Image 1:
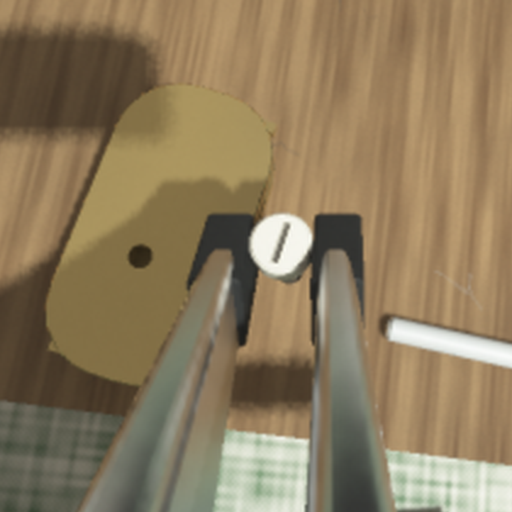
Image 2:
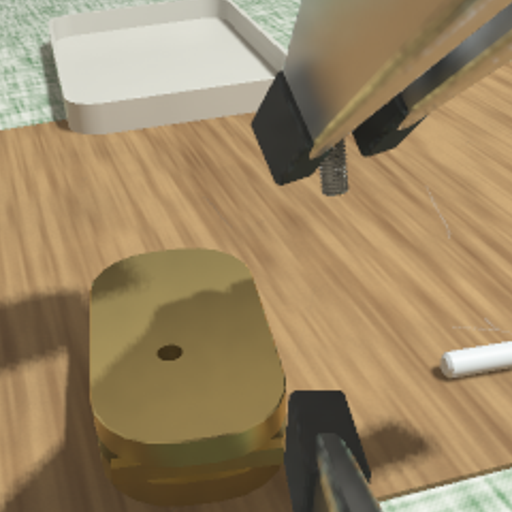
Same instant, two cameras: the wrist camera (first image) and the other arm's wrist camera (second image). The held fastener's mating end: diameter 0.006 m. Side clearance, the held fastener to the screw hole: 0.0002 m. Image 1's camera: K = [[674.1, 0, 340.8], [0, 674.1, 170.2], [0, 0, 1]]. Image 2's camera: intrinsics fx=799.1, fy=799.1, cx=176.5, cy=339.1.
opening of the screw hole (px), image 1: [140, 256]
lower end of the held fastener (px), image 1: [289, 270]
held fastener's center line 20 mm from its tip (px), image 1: [282, 246]
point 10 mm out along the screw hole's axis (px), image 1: [131, 250]
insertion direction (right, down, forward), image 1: [-0.07, 0.26, 0.96]
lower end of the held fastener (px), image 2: [335, 191]
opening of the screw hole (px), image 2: [169, 352]
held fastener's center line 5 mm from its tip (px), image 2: [333, 169]
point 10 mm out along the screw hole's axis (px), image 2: [166, 318]
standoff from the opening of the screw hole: 35.2 mm
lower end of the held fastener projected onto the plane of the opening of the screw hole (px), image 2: [330, 324]
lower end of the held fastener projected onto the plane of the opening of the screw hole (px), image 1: [289, 286]
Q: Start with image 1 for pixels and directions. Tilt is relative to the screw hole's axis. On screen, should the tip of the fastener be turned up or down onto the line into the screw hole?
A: up
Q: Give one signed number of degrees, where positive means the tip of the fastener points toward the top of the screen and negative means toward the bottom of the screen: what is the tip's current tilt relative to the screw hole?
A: -6
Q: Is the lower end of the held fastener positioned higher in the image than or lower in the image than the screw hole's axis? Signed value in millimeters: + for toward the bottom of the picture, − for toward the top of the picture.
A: 7.4
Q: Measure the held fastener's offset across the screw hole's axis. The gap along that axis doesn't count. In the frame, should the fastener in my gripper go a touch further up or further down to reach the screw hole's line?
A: up
